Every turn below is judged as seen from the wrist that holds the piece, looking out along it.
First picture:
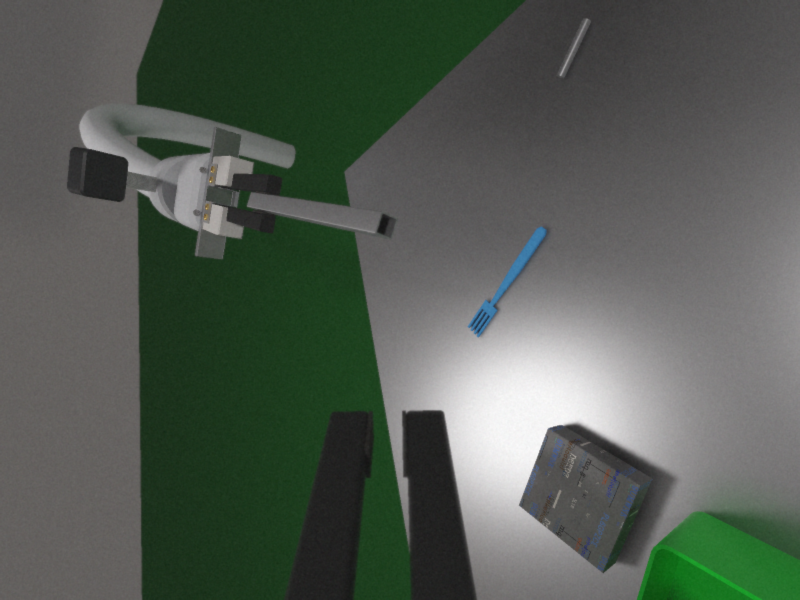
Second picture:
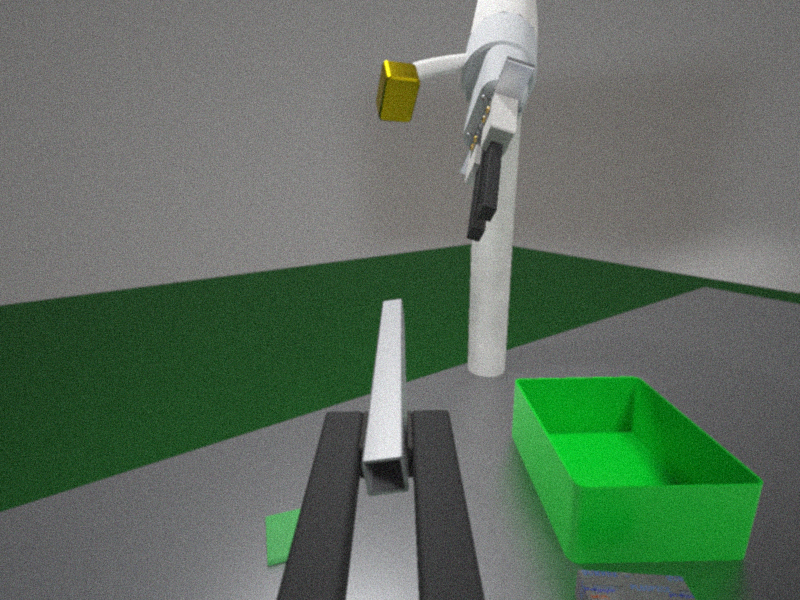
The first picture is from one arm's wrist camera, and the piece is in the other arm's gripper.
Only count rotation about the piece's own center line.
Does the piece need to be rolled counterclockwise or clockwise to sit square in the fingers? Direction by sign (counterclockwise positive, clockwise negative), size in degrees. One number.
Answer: -8
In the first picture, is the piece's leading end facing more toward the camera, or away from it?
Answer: toward
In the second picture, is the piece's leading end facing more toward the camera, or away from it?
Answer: away
